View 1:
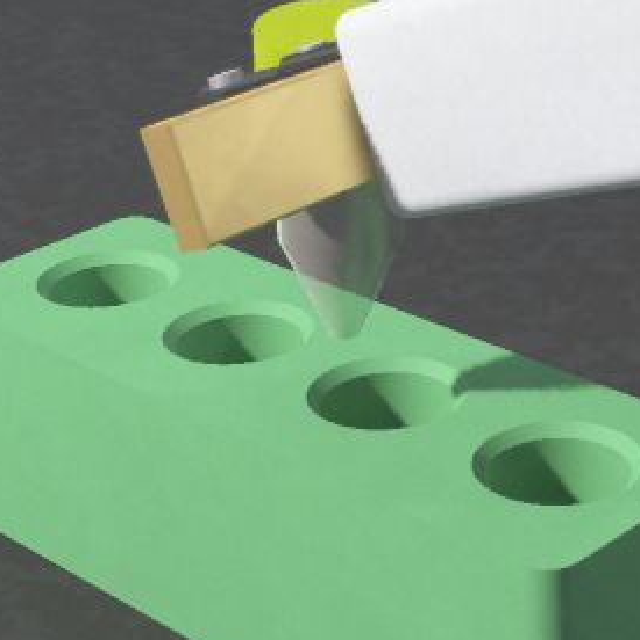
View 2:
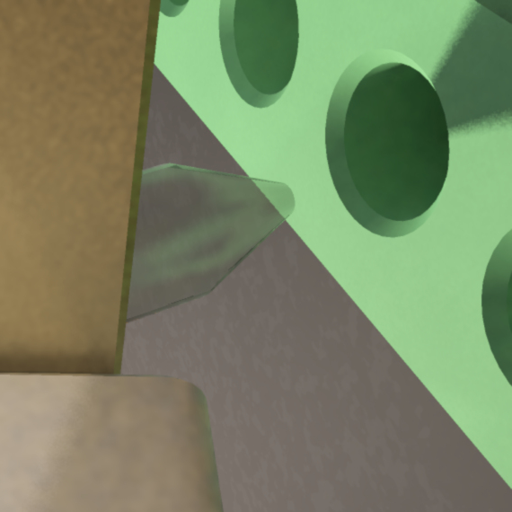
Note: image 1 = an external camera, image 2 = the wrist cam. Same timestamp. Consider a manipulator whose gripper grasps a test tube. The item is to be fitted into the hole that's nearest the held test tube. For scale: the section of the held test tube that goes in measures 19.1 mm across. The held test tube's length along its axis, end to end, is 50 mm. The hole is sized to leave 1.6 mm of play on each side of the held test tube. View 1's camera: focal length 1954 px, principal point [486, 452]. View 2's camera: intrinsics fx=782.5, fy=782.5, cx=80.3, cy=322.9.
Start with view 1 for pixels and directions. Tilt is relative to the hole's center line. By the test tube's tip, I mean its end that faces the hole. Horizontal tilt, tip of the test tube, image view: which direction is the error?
Left

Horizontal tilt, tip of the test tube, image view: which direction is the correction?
Right

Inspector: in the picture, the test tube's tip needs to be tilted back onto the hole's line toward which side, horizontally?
Right

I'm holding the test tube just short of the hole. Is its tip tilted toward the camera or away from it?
Away from the camera.

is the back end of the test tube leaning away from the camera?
no

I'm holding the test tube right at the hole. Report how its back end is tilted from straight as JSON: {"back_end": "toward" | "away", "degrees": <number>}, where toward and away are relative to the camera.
{"back_end": "toward", "degrees": 5}

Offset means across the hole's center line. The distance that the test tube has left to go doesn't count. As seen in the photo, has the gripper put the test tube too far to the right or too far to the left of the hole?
It has put it too far to the left.

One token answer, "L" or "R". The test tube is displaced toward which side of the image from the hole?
L

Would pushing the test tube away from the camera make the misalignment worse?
No
